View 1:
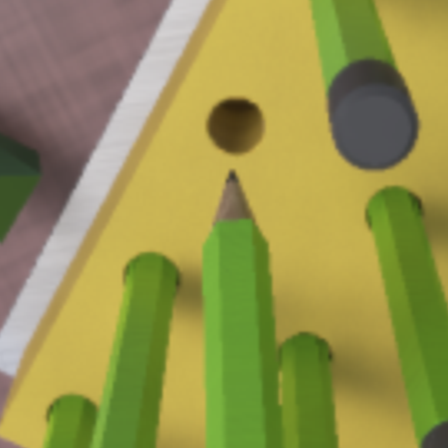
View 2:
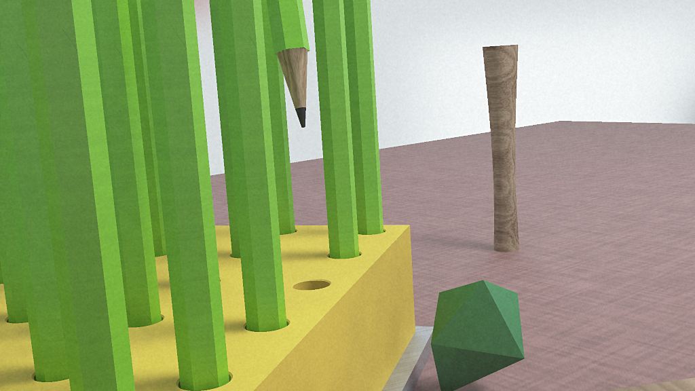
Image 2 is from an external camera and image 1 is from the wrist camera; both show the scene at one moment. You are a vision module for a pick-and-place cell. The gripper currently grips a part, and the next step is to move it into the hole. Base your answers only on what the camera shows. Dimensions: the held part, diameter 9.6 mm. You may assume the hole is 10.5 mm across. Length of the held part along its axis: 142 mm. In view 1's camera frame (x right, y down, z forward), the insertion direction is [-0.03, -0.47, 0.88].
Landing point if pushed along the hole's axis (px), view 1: (235, 100)
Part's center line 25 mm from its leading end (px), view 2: (289, 35)
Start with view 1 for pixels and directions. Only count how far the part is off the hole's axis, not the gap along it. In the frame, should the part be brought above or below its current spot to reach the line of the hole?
Below
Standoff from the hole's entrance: 44.1 mm
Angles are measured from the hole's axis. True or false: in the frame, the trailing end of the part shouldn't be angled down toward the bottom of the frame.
True
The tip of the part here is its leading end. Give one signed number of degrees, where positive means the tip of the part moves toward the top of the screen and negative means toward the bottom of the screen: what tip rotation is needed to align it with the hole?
-14
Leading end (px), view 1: (232, 172)
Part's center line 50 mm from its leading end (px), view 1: (241, 371)
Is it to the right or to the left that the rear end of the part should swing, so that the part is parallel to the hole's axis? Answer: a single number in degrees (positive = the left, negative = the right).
2
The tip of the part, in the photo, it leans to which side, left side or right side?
left
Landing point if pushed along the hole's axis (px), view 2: (315, 288)
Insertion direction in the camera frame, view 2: [0.06, 0.98, 0.17]
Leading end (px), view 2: (303, 127)
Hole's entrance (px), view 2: (311, 284)
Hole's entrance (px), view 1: (236, 126)
